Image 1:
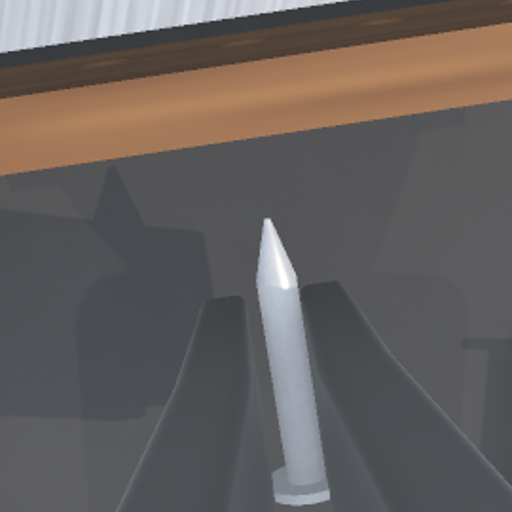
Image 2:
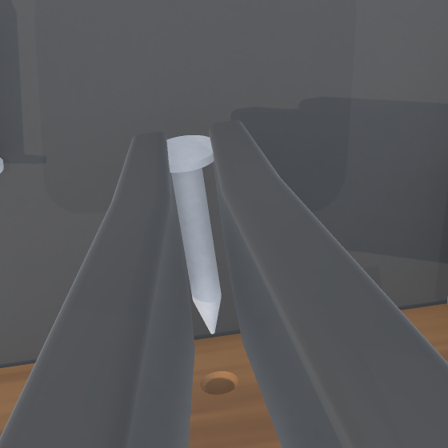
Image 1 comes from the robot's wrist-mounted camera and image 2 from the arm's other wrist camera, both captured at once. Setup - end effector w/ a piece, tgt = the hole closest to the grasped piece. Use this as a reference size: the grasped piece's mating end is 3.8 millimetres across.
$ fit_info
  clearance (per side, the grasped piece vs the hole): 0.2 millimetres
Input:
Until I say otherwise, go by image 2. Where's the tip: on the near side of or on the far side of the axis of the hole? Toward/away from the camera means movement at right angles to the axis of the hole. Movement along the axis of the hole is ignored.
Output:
near side
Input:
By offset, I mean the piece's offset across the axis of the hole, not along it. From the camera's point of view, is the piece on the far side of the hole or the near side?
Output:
The near side
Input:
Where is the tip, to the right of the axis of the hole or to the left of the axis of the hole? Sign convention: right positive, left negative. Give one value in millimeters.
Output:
0.1
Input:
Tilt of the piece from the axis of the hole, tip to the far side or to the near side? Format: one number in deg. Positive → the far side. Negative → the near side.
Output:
5
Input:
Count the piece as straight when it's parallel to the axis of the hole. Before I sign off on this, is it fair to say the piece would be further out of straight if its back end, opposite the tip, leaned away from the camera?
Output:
No
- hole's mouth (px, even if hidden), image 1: [251, 105]
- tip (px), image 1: [267, 218]
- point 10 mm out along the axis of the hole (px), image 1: [267, 210]
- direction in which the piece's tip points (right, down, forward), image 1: [-0.15, -0.95, -0.26]
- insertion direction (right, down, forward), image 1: [-0.14, -0.93, -0.33]
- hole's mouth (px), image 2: [219, 382]
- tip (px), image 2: [212, 332]
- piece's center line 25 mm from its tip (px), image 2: [185, 164]
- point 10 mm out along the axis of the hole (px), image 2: [210, 321]
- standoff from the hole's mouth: 10.0 mm
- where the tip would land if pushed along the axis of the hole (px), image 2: [222, 395]
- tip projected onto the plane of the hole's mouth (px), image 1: [251, 110]
